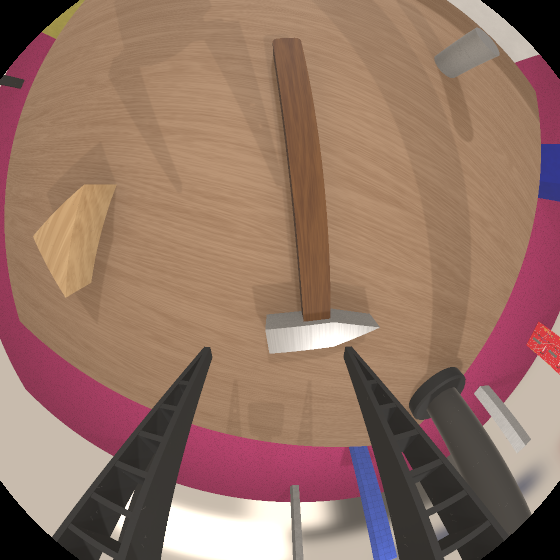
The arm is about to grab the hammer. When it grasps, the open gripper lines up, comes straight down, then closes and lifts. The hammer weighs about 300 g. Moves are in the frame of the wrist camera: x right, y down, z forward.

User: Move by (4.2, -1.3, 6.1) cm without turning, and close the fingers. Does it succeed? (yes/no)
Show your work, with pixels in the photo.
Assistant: Open fingertips: (292, 309) and (372, 307)
Their height above the table: 0.8 cm
Way in: clear.
The fingers overlap it by 0.8 cm from their tips.
Width at the pads: 1.9 cm
Once gripped, the pads press on it head-on.
Weight: about 300 g
Center of mass: (312, 310), 0.1 cm horizontally from the middle of where it's gripped
The pads can hold that.
Answer: yes

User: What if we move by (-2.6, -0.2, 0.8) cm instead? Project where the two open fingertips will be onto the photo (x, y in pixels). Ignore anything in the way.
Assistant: (172, 341) and (290, 345)

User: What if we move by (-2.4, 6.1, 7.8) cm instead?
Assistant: (217, 385) and (287, 387)

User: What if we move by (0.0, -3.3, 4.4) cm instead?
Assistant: (230, 282) and (326, 281)

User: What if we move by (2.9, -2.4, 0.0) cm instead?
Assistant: (270, 303) and (398, 300)
